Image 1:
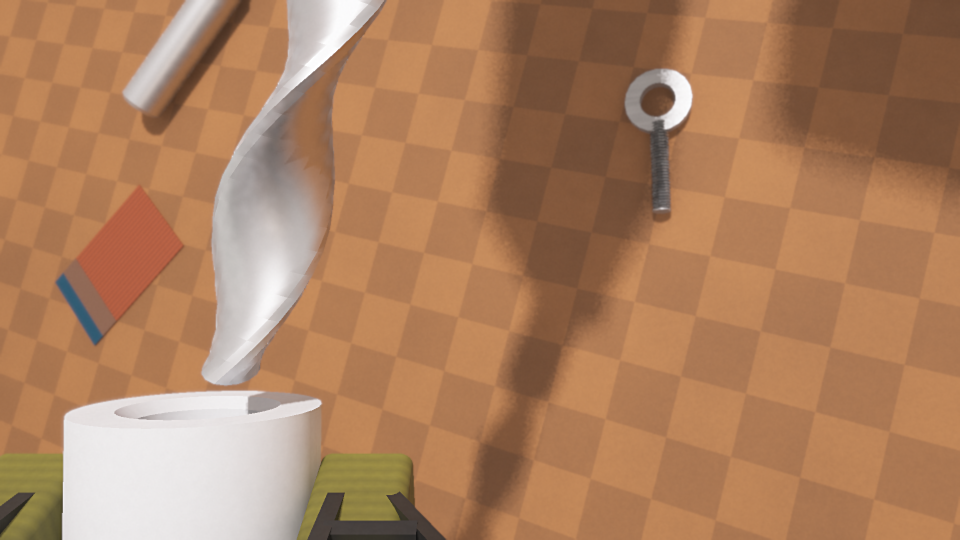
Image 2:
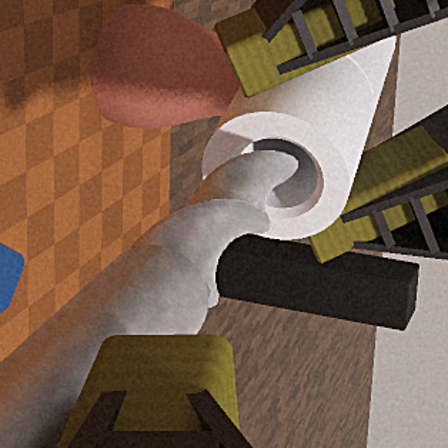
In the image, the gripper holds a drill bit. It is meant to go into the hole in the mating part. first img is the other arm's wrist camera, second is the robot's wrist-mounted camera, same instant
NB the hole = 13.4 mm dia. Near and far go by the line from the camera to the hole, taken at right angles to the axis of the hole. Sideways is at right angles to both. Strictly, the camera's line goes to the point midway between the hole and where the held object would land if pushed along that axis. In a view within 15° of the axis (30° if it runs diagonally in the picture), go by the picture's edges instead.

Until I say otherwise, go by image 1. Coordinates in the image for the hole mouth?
[200, 406]
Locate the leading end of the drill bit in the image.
[232, 367]
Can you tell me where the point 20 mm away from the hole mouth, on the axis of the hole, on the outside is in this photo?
[202, 212]
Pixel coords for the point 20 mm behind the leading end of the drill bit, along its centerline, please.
[283, 179]
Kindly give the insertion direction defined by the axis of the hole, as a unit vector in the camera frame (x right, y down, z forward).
[0.00, 1.00, -0.03]
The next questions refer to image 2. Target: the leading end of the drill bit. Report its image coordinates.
[264, 173]
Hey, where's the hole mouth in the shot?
[275, 177]
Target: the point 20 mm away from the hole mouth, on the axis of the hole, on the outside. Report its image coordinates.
[242, 252]
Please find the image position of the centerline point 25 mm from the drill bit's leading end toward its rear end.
[225, 216]
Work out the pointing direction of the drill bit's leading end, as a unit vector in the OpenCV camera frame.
[0.05, -0.15, 0.99]
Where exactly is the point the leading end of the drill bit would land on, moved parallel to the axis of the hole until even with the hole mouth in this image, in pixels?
[270, 159]
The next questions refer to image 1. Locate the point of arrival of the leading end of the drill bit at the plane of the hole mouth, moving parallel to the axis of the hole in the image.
[232, 407]
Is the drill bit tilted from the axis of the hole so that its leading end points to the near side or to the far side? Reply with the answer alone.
far side
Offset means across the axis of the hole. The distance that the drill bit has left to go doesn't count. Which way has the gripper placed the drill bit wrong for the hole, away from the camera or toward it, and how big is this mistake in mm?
Toward the camera, 1.7 mm.
